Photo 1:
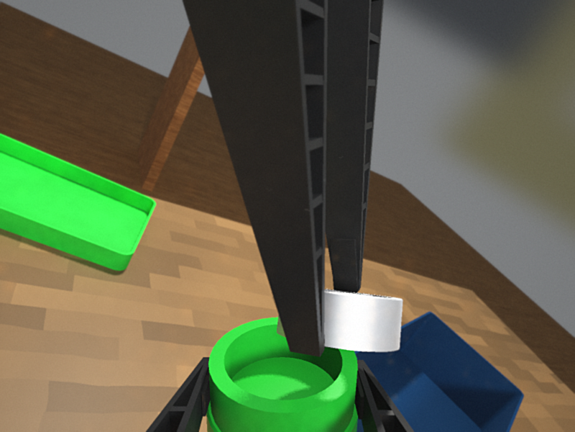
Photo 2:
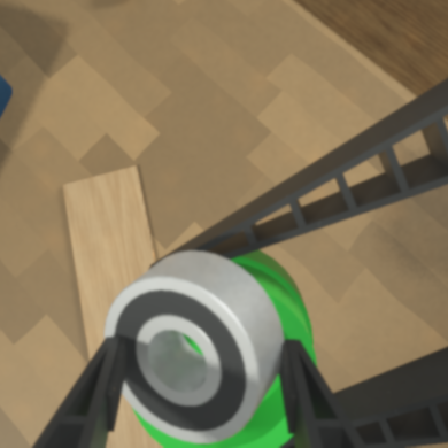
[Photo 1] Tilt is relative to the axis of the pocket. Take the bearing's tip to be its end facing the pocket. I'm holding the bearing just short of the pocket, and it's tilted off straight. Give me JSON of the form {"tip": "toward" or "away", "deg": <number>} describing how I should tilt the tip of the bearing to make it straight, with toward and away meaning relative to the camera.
{"tip": "away", "deg": 27}
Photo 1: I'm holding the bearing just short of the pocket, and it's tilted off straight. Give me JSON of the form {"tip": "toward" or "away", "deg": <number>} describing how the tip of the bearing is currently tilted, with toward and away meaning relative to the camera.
{"tip": "toward", "deg": 27}
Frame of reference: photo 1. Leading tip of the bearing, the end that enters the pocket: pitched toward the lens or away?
Toward the lens
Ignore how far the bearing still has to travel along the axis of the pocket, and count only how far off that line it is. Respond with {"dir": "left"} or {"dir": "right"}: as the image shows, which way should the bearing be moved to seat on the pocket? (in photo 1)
{"dir": "left"}
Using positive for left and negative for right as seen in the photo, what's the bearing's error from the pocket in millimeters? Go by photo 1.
-17 mm
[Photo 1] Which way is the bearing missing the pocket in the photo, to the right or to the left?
It's missing it to the right.
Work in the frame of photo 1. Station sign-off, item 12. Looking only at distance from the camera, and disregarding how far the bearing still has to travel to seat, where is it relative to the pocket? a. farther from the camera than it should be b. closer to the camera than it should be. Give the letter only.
b
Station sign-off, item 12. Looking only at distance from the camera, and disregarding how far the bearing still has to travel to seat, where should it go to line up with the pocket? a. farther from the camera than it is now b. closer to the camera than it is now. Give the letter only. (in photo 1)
a
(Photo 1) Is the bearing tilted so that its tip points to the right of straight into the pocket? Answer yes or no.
no
